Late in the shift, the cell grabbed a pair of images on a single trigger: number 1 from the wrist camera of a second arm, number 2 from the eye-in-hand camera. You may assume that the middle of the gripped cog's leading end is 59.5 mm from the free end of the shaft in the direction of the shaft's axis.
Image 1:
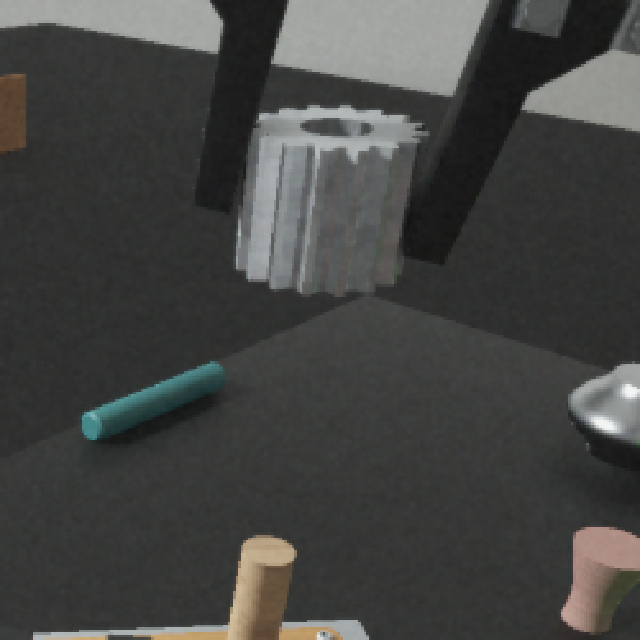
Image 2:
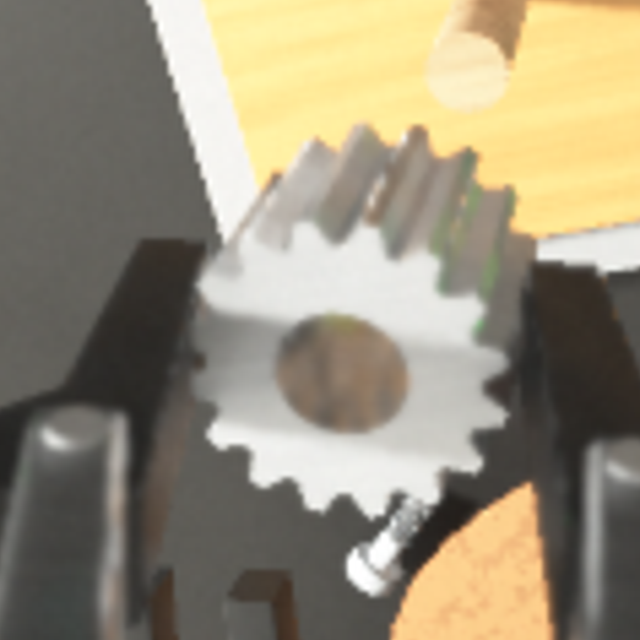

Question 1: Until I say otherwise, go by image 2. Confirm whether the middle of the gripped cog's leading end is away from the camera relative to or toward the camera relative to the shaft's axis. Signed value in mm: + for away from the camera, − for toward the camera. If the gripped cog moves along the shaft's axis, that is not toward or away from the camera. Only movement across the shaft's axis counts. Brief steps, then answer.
Image 2: leading end at (392, 257), shaft at (466, 73)
Image 1: leading end at (317, 265), shaft at (268, 550)
Let g be the gap along the axis, d the offset away from image 2's camera, and s the offset to the right in image 2
s ≈ -0.8 mm
In image 2 it looks 19.1 mm out along the axis: 0.33 g + 0.94 d + 0.01 s = 19.1
In image 1 it looks 50.1 mm out along the axis: 0.84 g - 0.54 d - 0.1 s = 50.1
Solving: g = 59.2 mm, d = -0.5 mm
=> -0.5
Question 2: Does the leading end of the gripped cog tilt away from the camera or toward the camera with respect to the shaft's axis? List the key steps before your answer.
Leading end at (392, 257)
20 mm back along its center line: (347, 359)
If it were straight, that would be at (357, 354)
The difference has a component of 8.0 px away from the camera
At about 10.18 px/mm, that's 8.0 / 10.18 = 0.8 mm
Its rear end leans asin(0.8 / 20) = 2° that way, so its leading end points toward the camera
=> toward
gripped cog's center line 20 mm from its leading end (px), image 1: (334, 144)
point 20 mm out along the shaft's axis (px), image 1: (284, 465)
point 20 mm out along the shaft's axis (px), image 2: (448, 125)
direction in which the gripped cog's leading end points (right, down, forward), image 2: [0.22, -0.38, 0.90]
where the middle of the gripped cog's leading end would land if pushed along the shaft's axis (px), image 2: (461, 68)
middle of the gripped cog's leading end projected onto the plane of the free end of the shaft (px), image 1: (265, 548)
